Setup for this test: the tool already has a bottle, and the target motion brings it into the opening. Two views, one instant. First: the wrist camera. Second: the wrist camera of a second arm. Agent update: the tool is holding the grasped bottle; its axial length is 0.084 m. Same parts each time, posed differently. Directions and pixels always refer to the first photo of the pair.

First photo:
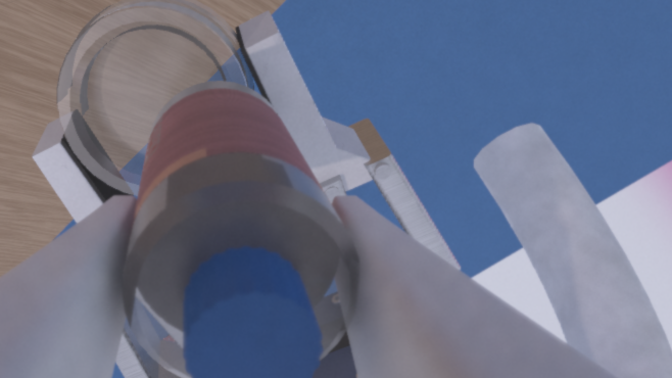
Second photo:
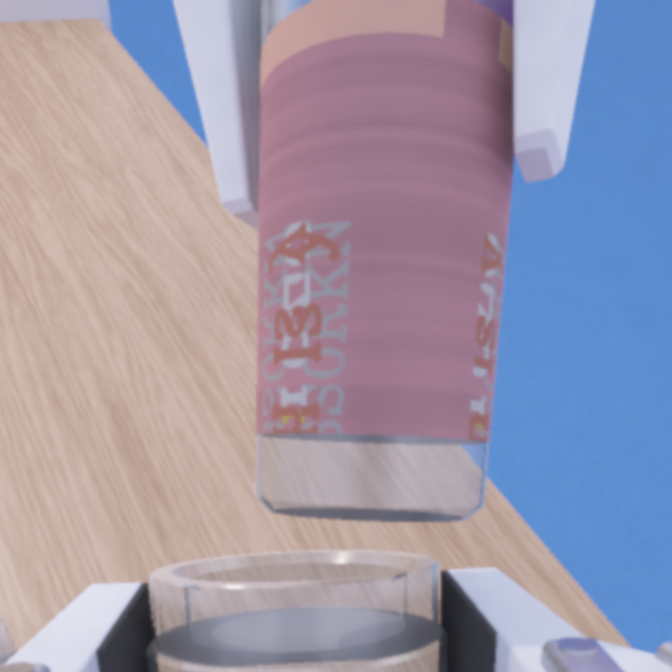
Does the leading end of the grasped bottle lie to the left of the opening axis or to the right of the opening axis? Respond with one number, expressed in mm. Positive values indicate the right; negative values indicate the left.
17.9
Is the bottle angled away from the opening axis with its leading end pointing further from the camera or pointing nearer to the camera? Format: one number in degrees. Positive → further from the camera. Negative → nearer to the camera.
2
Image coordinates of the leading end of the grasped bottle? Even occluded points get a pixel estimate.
(217, 149)
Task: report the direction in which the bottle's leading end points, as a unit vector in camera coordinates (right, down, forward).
[-0.08, -0.44, 0.90]
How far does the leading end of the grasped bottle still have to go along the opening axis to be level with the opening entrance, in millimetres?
8.7 mm

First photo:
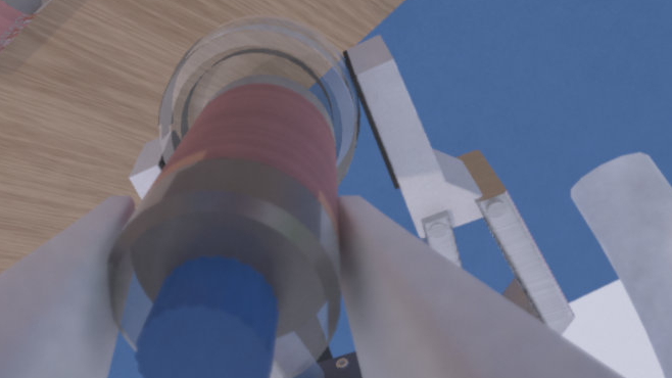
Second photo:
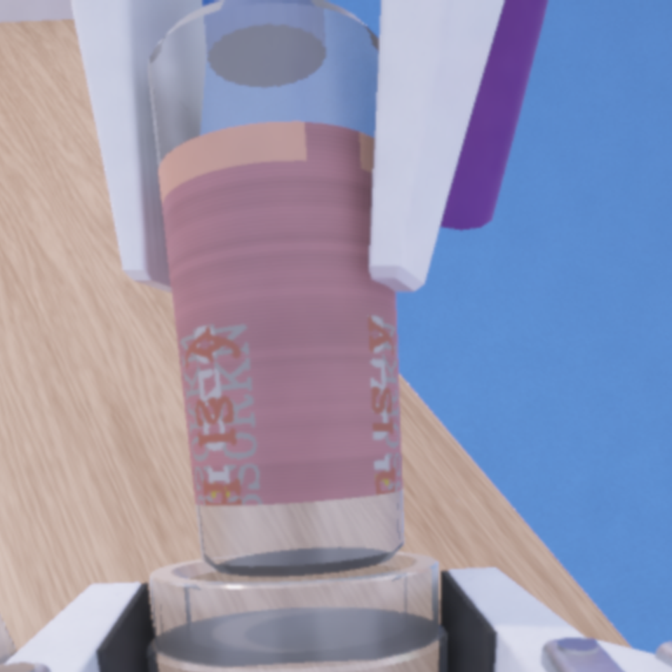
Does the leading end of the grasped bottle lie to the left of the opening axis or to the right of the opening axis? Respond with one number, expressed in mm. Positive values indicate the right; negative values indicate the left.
2.9
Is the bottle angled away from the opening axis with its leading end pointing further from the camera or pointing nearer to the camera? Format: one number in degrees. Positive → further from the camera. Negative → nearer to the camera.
-3
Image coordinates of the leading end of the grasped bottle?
(265, 143)
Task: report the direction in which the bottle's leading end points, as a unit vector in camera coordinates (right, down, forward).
[0.13, -0.47, 0.87]
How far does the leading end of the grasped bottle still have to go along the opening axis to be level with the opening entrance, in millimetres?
0.9 mm

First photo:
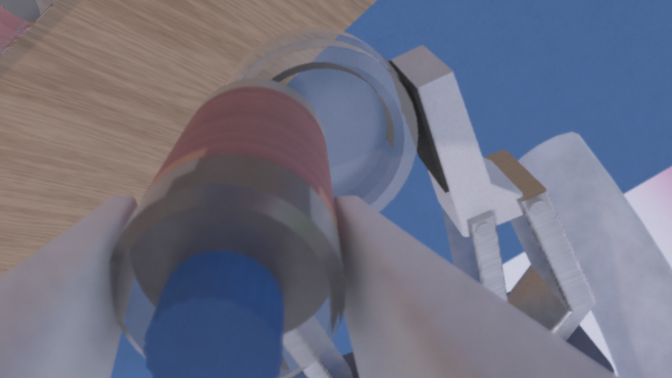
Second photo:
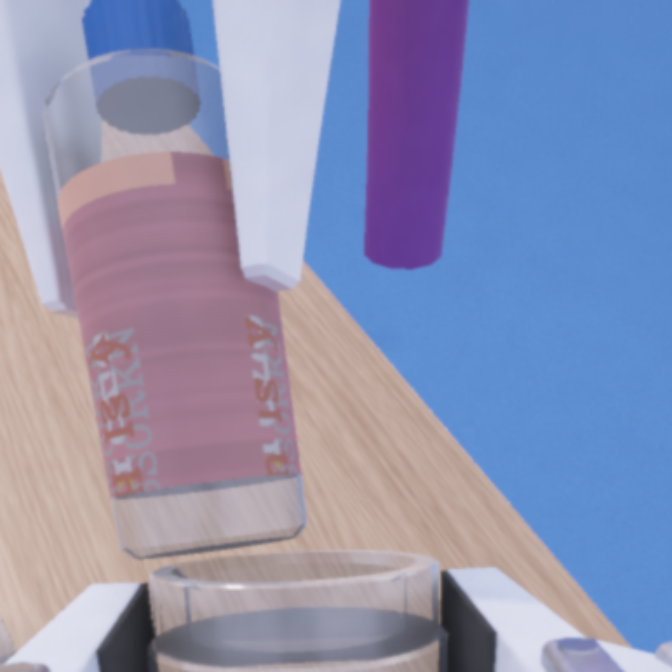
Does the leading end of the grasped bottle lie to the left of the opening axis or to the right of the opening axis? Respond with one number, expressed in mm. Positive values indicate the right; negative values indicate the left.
-15.1
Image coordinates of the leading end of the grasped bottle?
(255, 147)
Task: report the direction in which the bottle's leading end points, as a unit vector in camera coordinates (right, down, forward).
[0.09, -0.45, 0.89]
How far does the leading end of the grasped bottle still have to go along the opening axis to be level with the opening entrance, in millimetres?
2.8 mm

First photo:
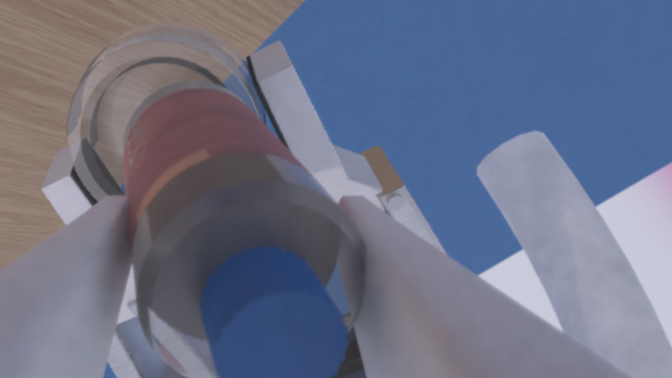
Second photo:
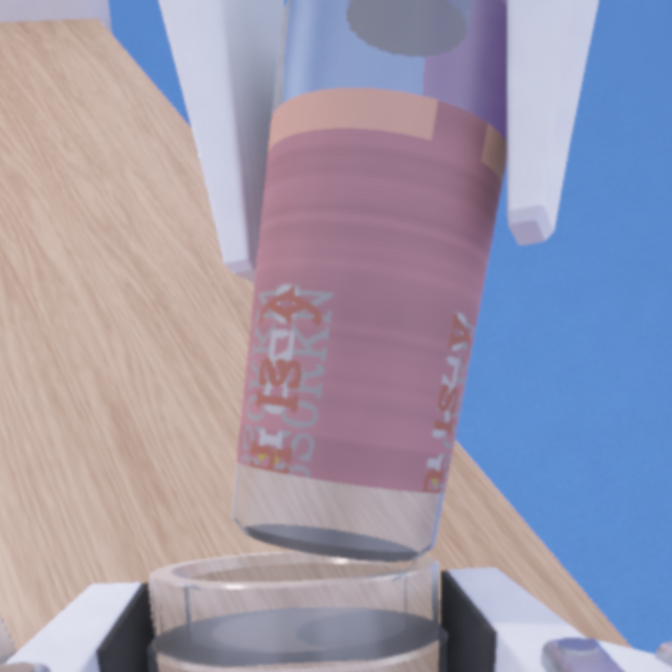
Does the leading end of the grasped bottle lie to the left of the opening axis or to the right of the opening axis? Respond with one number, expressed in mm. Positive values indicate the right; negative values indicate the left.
7.0
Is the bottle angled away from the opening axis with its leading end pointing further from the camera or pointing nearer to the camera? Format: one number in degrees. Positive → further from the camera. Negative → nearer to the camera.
4
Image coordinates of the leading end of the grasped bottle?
(192, 149)
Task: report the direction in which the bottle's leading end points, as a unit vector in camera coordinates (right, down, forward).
[-0.19, -0.43, 0.88]
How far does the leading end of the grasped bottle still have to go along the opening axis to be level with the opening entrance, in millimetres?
4.0 mm
